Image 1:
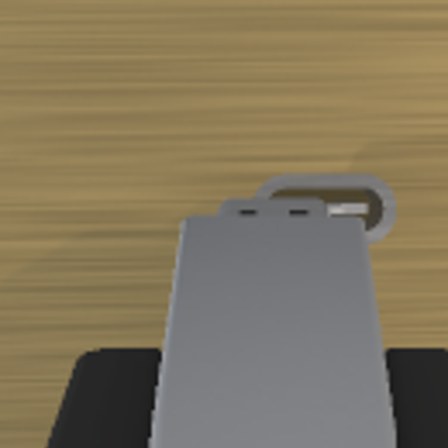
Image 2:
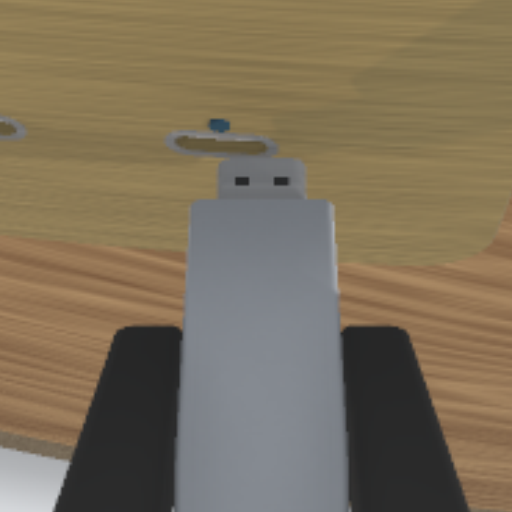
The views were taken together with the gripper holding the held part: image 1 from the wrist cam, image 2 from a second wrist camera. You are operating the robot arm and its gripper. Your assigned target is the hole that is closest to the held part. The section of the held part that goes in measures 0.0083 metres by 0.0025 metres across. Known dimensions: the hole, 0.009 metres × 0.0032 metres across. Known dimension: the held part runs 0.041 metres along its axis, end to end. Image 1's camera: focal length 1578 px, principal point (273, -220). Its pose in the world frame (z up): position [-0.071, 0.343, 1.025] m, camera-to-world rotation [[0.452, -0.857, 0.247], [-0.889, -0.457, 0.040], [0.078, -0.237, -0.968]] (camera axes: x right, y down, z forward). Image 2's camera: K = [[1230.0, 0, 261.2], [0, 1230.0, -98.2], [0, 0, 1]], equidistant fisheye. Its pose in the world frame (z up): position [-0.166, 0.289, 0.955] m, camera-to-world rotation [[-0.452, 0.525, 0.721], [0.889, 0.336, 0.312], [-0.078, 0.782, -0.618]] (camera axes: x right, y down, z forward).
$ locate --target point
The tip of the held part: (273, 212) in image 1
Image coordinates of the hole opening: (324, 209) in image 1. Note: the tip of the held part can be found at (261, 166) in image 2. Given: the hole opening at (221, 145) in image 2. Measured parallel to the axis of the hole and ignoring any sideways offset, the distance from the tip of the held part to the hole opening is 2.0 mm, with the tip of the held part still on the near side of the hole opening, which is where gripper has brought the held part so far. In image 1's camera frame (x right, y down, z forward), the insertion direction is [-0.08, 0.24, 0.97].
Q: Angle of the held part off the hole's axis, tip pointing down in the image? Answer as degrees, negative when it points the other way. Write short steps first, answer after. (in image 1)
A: Tip at (273, 212)
30 mm back along its center line: (273, 421)
If it were straight, that would be at (315, 227)
The difference has a component of 196.9 px down in the image
At about 18.89 px/mm, that's 196.9 / 18.89 = 10.4 mm
Its rear end leans asin(10.4 / 30) = 20° that way, so its tip points up in the image
Final answer: -20
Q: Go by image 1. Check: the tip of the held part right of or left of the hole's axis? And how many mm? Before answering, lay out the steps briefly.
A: Tip at (273, 212), hole at (324, 209)
Gap along the axis ≈ 2.0 mm
Pushed straight in, it lands at (271, 211)
Its miss has a component of 53.2 px left
Scale that way ≈ 13.15 px/mm
Offset = 53.2 / 13.15 = 4.0 mm
Final answer: 4.0 mm left
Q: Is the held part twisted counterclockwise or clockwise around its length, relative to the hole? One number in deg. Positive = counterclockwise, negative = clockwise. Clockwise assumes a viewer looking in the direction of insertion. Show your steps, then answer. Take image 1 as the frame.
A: Across its tip, its midline runs from (218, 212) to (328, 212)
Matched to the hole, that would run from (218, 212) to (328, 212)
So it's rolled about 0°
Final answer: 0
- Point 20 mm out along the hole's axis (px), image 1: (358, 218)
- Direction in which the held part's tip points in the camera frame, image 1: [0.00, -0.11, 0.99]
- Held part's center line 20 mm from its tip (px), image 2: (261, 329)
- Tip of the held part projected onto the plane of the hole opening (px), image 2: (263, 147)
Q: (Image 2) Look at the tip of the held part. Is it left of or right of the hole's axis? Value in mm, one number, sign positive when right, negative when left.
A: 4.0
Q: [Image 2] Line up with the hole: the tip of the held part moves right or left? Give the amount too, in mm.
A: 4.0 mm left
